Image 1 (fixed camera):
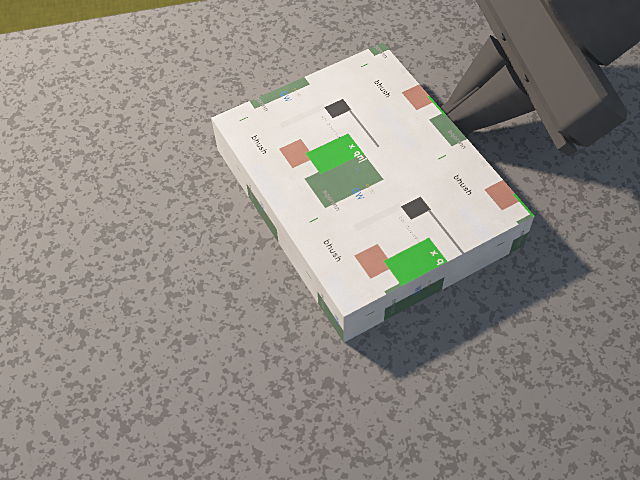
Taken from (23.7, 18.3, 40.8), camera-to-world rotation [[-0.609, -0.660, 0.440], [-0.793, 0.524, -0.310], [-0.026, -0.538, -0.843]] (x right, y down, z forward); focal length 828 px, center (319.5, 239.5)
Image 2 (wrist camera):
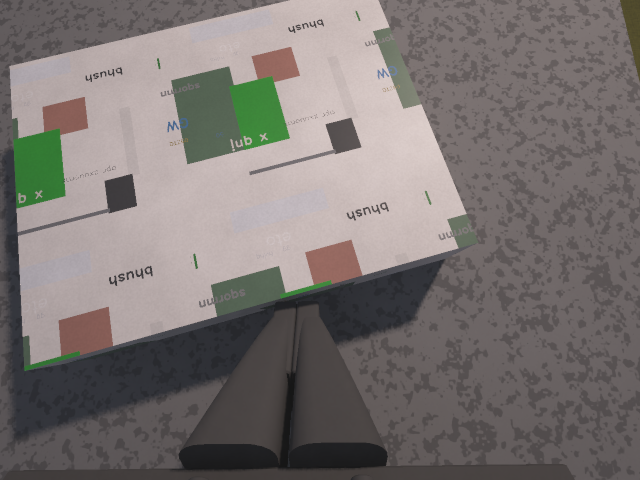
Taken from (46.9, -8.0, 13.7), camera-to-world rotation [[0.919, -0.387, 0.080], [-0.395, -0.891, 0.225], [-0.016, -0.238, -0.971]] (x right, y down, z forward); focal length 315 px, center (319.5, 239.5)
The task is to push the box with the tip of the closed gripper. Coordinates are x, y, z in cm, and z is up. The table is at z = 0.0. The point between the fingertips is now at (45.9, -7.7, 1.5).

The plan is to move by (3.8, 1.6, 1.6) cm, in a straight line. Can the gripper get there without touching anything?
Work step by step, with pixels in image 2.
Path of the gripper's tip: (298, 320) to (379, 233)
Height above the table: 1.5 cm to 3.1 cm
After 0.1 cm, a finger hits the box at (279, 299).
Answer: No.
